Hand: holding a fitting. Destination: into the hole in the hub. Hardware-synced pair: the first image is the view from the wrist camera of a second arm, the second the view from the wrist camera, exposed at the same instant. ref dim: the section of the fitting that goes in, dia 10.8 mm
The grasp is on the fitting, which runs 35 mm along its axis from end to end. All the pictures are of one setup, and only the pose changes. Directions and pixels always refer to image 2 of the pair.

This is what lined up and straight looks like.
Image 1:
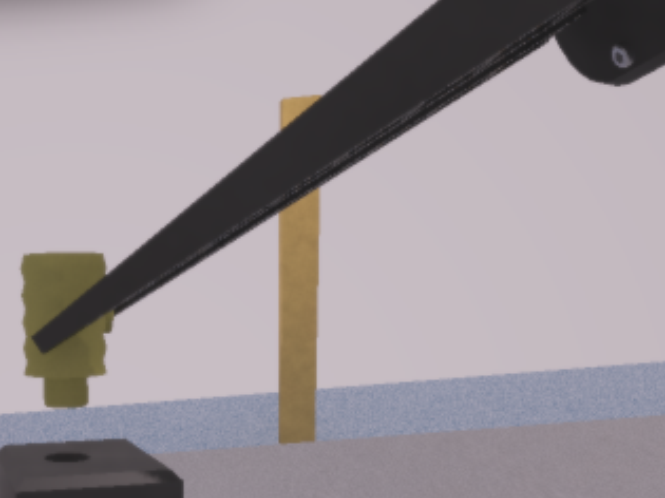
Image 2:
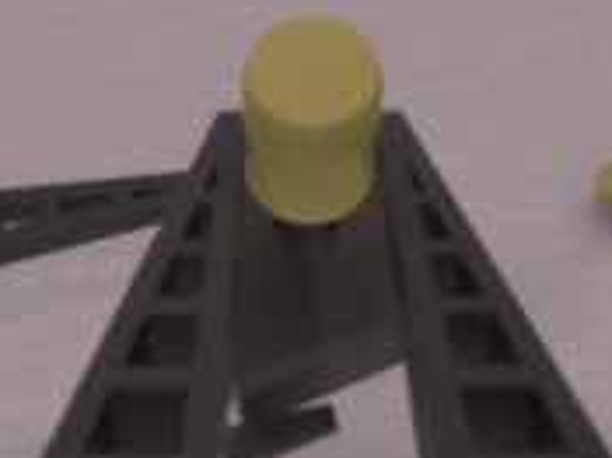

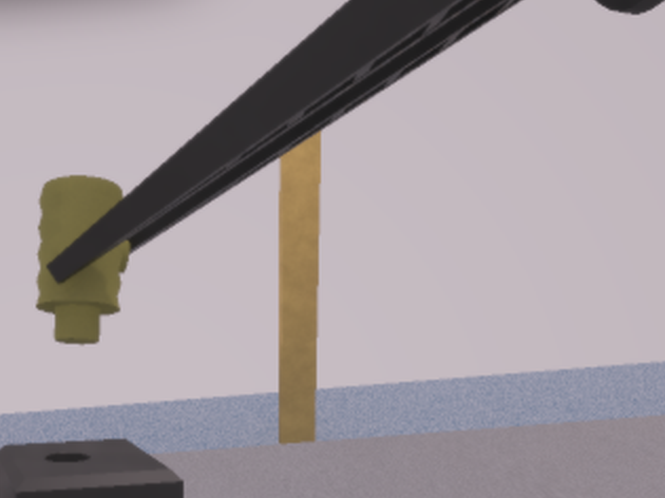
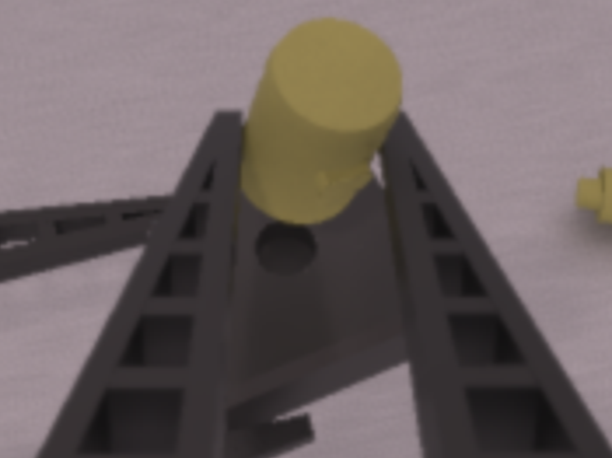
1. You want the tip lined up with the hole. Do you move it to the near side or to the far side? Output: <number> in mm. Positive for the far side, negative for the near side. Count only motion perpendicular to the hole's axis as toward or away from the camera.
2.8

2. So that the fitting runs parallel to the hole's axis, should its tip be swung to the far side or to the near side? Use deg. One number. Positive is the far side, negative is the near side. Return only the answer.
-1

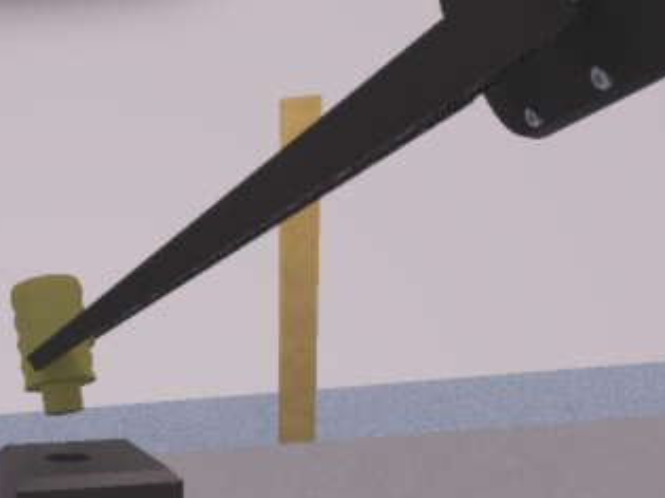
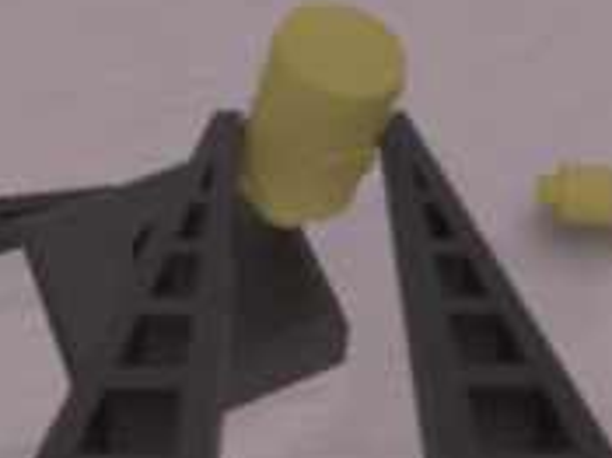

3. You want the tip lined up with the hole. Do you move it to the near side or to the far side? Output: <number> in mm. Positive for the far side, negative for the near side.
-2.6

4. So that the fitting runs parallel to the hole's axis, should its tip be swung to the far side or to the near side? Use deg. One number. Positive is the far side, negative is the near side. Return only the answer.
10

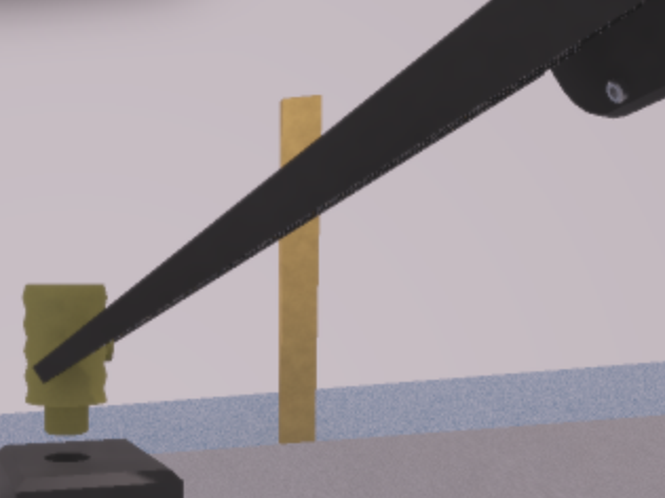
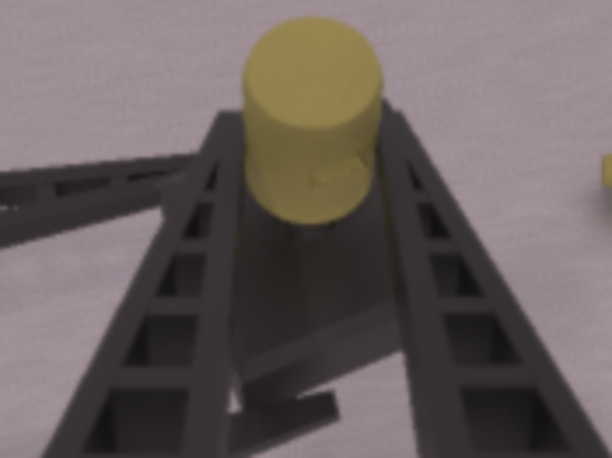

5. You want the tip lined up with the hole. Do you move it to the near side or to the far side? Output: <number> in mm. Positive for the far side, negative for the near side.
0.0

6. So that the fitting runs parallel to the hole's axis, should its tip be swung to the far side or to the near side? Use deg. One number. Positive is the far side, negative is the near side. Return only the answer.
0

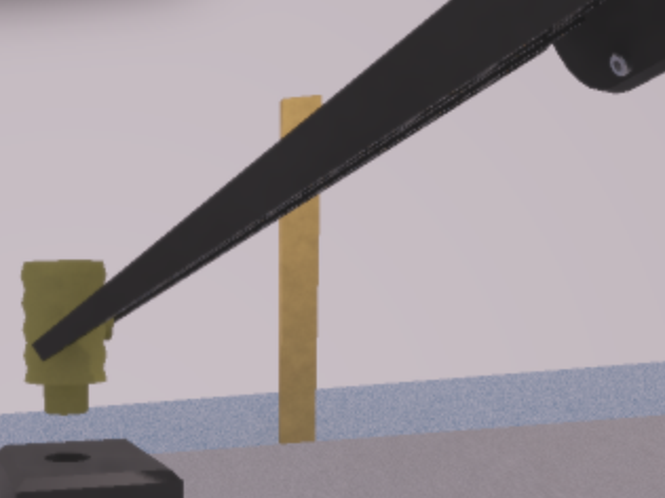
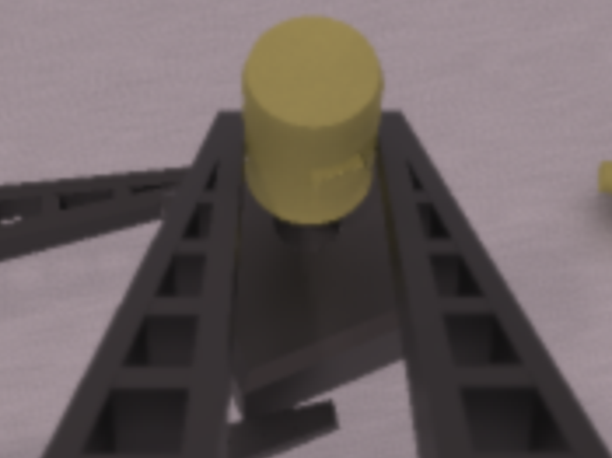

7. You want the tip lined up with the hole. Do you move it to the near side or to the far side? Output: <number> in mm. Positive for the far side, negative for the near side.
0.0

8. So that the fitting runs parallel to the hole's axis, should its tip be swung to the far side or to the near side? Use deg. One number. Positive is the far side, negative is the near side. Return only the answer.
0
